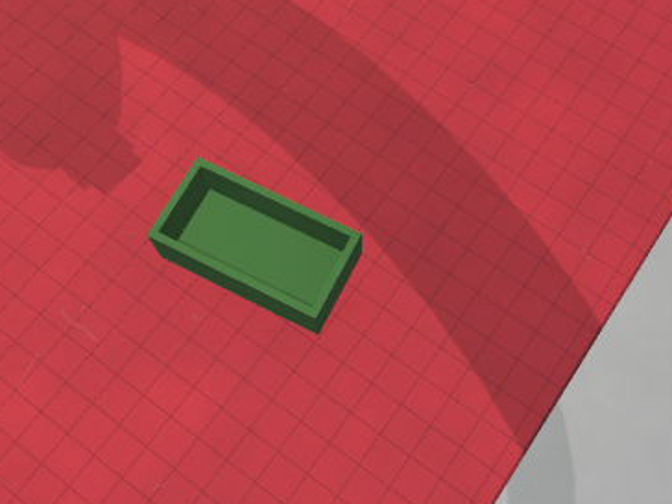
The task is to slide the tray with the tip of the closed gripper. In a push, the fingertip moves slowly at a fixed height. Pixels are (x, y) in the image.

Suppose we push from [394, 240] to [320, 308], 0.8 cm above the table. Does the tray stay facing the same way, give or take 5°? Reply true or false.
false
